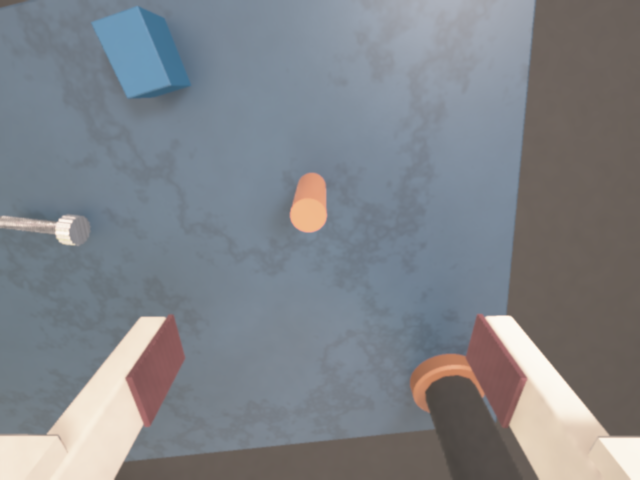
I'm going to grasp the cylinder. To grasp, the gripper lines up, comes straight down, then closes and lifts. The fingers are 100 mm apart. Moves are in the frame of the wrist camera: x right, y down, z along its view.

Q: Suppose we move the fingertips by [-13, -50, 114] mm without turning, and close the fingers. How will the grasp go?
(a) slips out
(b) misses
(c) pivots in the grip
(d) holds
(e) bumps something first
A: b

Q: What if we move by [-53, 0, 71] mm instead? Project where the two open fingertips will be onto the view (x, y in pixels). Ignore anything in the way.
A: [142, 298] and [316, 297]

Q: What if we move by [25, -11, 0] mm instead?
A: [251, 305] and [542, 304]
